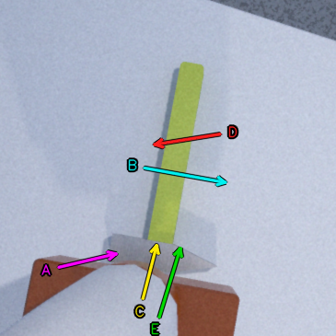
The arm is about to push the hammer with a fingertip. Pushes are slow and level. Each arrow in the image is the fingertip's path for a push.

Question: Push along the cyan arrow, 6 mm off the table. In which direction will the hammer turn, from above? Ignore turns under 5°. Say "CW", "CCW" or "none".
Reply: CW
